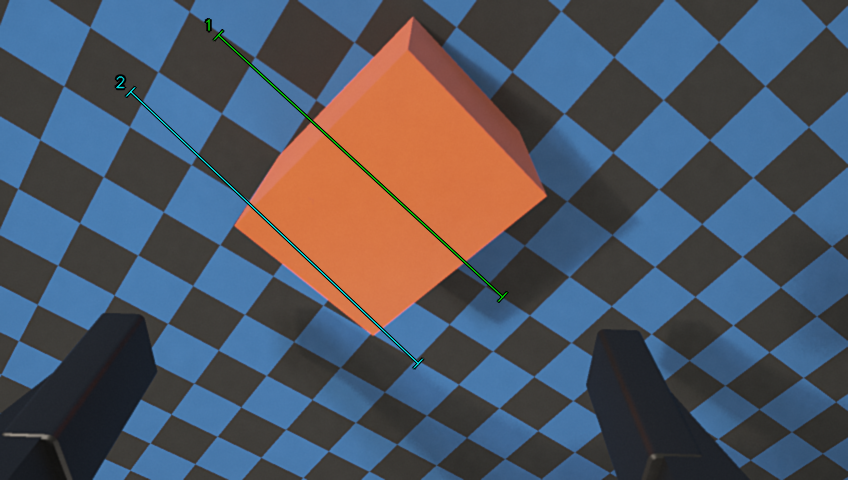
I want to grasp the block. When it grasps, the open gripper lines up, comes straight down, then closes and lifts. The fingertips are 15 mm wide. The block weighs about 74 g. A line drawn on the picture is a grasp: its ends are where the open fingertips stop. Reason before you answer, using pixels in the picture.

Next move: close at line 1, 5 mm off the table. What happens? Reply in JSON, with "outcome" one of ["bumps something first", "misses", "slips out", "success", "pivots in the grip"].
Open fingertips: [218, 35] and [502, 296]
Way in: clear.
The fingers overlap it by 36 mm from their tips.
Width at the pads: 39 mm
Once gripped, the pads press on it head-on.
Weight: about 74 g
Center of mass: [393, 172], 10 mm horizontally from the middle of where it's gripped
The pads can hold that.
Answer: {"outcome": "success"}
